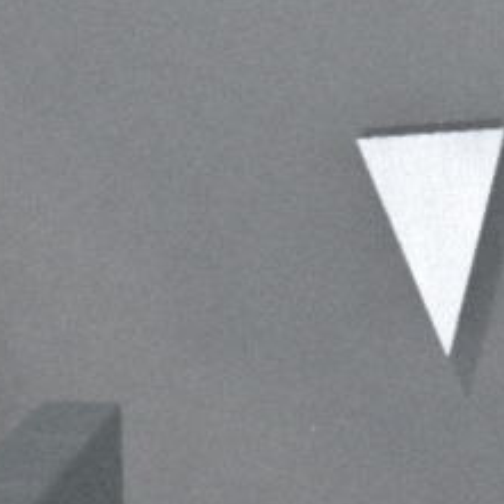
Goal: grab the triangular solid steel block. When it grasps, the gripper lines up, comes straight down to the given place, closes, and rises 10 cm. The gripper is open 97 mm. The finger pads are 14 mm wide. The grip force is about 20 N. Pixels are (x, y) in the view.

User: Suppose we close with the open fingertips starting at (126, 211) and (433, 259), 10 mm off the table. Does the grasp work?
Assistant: No.
